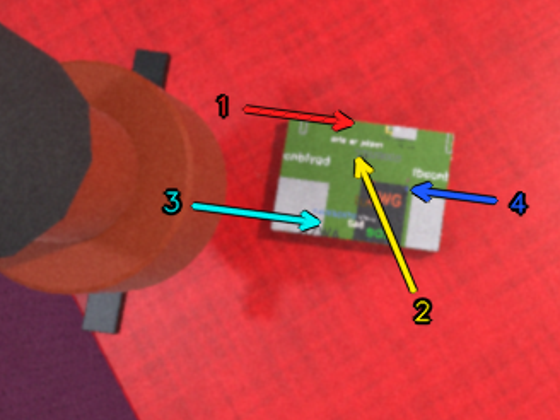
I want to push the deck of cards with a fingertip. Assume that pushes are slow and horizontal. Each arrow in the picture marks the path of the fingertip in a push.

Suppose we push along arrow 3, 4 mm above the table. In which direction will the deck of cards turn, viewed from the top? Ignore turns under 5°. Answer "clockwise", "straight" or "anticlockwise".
anticlockwise
